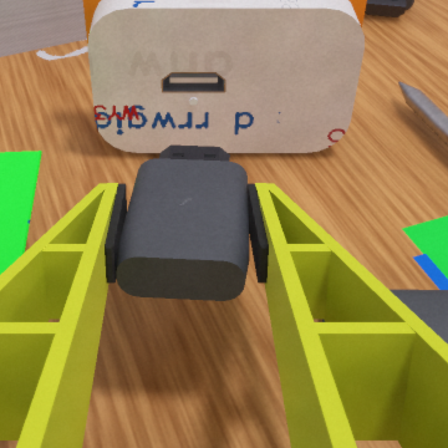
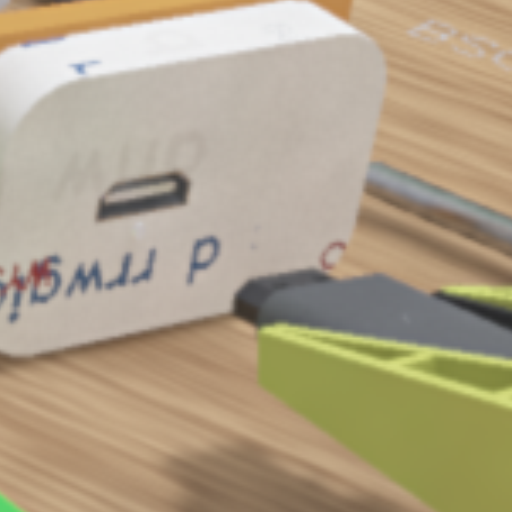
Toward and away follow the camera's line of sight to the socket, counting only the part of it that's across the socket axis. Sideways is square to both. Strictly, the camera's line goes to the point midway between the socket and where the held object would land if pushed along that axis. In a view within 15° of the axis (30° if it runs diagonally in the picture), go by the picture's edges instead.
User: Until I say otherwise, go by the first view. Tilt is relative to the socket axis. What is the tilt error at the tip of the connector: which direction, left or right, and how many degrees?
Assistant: Right, 4°
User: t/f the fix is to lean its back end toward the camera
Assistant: false
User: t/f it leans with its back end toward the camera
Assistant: true
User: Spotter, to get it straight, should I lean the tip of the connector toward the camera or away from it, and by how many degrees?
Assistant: Toward the camera, 10°
